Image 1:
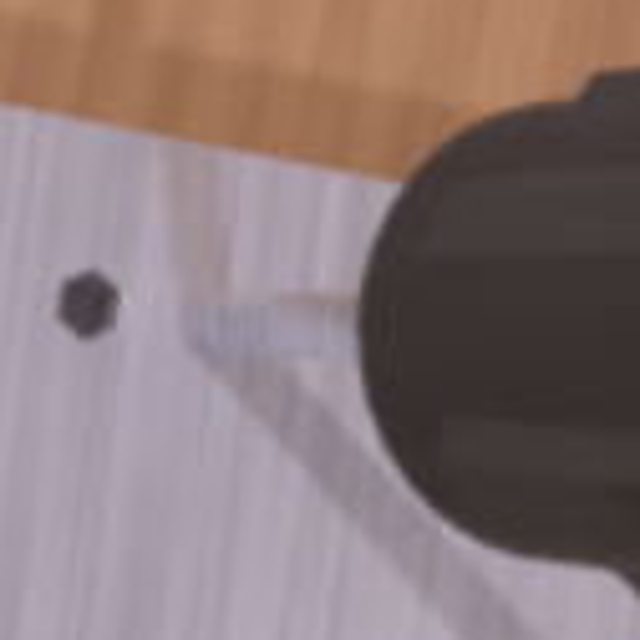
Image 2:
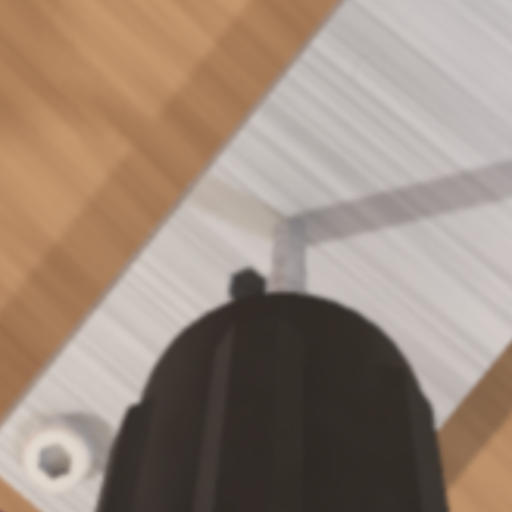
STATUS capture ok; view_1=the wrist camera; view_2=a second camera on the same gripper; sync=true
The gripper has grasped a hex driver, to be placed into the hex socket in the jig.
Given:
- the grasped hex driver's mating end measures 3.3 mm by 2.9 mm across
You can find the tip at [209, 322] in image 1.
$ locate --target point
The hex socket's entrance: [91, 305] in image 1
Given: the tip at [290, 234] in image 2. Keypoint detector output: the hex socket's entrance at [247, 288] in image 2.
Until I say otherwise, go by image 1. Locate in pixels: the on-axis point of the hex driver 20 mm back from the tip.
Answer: [378, 326]

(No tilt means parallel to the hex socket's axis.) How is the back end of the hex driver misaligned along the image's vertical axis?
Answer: Tilted down

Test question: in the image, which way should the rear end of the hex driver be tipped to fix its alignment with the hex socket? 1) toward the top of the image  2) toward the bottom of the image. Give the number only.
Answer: 1

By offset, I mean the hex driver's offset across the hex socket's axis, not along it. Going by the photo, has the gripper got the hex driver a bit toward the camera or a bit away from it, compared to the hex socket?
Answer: A bit away from the camera, 6.1 mm.

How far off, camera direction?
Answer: 6.1 mm too far from the camera.

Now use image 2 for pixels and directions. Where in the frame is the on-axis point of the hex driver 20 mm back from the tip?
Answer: [286, 326]

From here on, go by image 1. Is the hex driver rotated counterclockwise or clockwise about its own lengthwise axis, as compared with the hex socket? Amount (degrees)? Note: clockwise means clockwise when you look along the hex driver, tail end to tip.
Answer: 9 deg counterclockwise

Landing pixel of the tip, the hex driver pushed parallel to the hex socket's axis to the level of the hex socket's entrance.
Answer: [207, 323]

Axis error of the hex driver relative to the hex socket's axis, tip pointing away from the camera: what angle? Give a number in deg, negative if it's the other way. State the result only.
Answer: -1

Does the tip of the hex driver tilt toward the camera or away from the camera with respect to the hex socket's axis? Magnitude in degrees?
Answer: 1 deg toward

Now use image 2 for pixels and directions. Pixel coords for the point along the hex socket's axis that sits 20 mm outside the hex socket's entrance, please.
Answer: [215, 387]

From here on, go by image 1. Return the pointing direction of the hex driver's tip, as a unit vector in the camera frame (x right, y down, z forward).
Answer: [-0.32, 0.01, 0.95]

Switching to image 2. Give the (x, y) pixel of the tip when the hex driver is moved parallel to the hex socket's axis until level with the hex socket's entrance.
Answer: [290, 233]

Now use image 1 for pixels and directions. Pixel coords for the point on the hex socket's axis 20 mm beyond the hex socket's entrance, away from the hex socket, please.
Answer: [234, 273]

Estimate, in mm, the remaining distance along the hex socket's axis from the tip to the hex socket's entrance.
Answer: 0.3 mm
